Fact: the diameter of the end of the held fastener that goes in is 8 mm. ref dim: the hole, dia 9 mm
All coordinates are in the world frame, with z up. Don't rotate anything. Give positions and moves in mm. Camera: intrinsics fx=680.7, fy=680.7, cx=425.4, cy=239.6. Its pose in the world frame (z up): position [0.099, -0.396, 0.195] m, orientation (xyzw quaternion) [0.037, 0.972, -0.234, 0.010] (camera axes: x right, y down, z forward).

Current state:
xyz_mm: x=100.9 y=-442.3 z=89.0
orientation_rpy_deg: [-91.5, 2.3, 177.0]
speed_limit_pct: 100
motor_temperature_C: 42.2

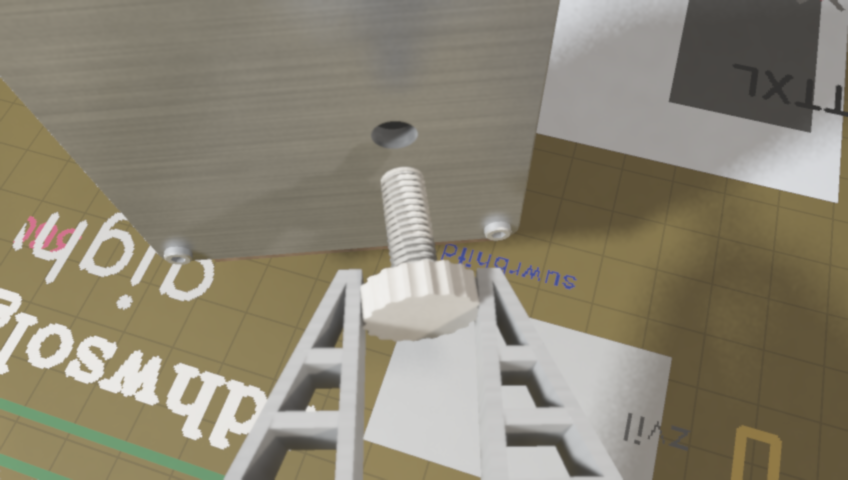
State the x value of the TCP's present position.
100.9

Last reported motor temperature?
42.2 C
